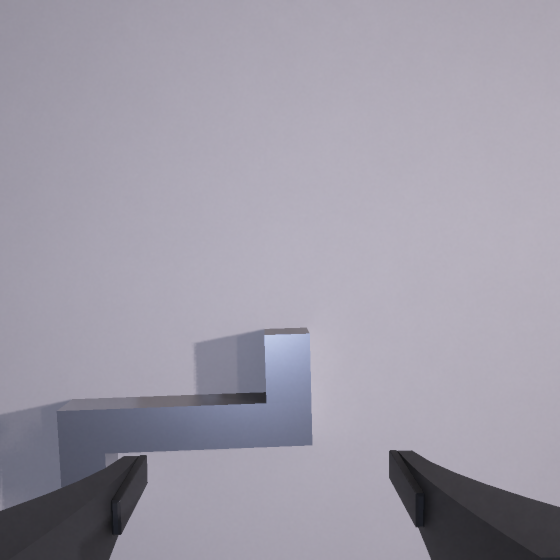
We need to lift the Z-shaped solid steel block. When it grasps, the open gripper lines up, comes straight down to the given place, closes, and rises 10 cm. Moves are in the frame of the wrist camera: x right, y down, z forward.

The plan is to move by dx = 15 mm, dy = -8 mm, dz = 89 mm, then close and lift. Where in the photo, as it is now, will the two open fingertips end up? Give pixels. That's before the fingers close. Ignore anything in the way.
(238, 367) and (373, 365)

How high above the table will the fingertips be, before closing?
5 mm

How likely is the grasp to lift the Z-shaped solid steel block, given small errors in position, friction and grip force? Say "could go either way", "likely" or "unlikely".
likely

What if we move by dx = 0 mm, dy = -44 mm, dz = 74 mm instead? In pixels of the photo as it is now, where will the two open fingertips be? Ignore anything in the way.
(199, 290) and (346, 288)

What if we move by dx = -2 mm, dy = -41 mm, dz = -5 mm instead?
(136, 307) and (386, 304)
